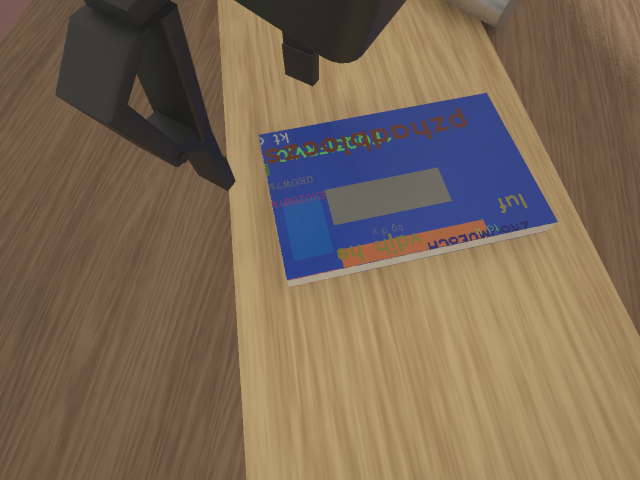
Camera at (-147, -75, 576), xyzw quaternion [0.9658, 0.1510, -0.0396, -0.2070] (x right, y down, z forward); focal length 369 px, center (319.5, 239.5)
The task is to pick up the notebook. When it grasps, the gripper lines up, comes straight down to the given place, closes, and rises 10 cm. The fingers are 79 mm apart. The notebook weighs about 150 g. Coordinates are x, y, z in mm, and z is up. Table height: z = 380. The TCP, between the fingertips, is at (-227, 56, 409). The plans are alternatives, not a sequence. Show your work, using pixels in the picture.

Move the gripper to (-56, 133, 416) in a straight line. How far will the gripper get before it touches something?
Path of the gripper's tip: (262, 124) to (584, 84)
Height above the table: 29 mm to 36 mm
Nothing is in the way.
Answer: All the way

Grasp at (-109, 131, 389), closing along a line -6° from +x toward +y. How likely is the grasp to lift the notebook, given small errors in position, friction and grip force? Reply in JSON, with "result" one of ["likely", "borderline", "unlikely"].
Open fingertips: (416, 84) and (534, 119)
Their height above the table: 9 mm
Way in: clear.
The fingers overlap it by 4 mm from their tips.
They meet a corner or a slope.
That's too steep for friction to hold.
Answer: {"result": "unlikely"}
